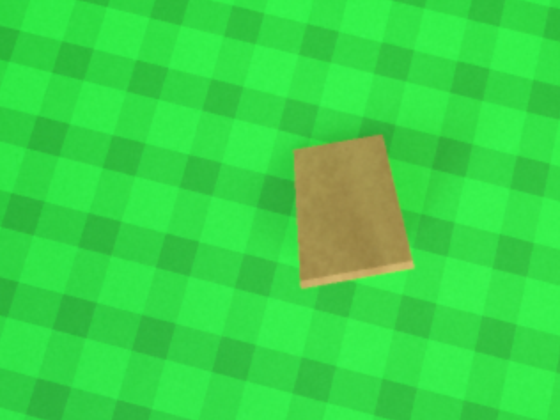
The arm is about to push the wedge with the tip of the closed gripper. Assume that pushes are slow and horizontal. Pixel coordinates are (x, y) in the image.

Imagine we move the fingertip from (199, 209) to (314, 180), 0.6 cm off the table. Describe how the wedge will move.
It slides, and turns clockwise by about 25° (seen from above).
